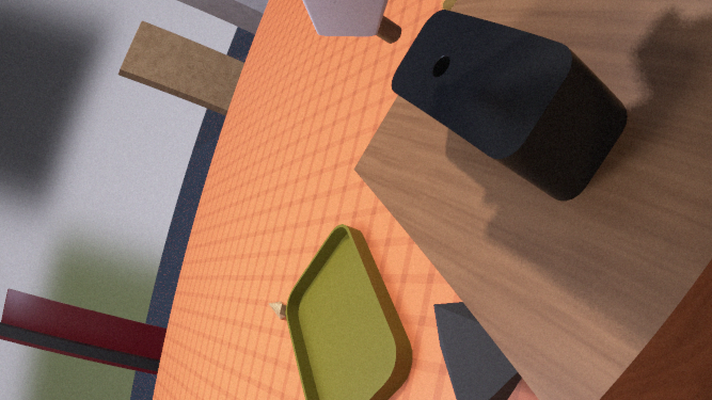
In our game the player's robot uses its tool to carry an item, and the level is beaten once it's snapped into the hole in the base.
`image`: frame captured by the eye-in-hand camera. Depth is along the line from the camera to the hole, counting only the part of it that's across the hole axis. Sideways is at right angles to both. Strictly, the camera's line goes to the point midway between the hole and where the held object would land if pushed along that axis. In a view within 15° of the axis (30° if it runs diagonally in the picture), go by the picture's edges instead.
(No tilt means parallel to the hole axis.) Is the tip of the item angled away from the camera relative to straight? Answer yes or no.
yes
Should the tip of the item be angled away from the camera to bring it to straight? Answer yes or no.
no
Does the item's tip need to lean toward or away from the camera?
It needs to lean toward the camera.
